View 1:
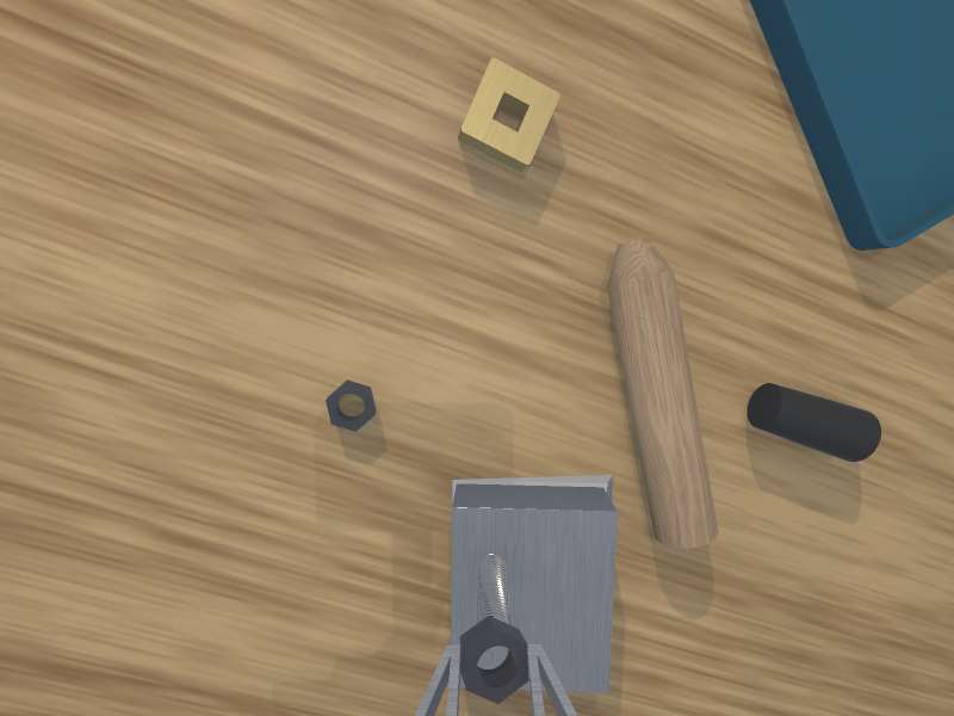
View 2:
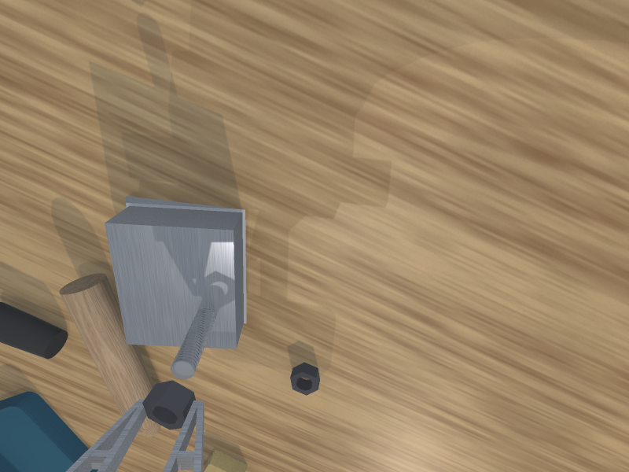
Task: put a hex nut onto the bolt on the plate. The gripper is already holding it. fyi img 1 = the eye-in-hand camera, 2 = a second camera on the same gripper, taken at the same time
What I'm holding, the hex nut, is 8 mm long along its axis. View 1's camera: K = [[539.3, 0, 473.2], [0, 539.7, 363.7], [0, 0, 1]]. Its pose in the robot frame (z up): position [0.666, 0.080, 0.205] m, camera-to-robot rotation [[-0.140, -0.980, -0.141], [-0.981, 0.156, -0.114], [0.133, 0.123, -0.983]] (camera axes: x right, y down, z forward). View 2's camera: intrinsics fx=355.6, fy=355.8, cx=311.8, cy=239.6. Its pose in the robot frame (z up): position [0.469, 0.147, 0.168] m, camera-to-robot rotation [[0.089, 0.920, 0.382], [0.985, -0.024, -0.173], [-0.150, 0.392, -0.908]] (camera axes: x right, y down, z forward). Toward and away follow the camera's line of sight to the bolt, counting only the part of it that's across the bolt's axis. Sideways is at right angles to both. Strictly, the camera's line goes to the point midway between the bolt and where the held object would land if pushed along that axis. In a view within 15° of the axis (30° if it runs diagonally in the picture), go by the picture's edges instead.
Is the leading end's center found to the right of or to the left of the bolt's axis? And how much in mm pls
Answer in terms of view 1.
1 mm left
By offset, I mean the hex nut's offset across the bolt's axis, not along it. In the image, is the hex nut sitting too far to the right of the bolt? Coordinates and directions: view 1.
No
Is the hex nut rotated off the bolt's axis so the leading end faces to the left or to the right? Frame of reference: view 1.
left
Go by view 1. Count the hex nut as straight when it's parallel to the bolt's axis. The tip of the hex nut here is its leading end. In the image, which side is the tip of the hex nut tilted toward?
Left
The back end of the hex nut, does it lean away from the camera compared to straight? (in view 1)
No
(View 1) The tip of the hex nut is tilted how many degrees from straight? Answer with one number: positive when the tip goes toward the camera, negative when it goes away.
-7.7°
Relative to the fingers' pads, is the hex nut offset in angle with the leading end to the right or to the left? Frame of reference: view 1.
left
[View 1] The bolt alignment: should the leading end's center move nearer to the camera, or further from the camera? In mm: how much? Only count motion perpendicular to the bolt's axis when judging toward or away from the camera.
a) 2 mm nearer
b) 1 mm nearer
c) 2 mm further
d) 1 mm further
c
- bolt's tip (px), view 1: (493, 633)
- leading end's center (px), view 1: (489, 649)
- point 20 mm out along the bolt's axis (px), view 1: (493, 683)
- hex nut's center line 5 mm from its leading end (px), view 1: (494, 659)
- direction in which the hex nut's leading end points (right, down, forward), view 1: [-0.19, 0.01, 0.98]
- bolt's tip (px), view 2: (182, 371)
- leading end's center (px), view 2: (177, 395)
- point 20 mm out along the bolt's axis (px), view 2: (164, 412)
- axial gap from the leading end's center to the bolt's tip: 10 mm
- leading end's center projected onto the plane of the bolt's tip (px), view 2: (185, 375)
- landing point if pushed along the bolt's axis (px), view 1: (489, 626)
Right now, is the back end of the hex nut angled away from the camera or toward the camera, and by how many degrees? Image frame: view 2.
Away from the camera, 12.1 degrees
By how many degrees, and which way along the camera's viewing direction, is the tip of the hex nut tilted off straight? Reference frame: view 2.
12.1° toward the camera
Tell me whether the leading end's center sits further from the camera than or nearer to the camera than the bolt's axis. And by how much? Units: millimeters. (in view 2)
2 mm further
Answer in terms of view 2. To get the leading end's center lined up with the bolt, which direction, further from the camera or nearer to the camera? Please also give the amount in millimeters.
2 mm nearer
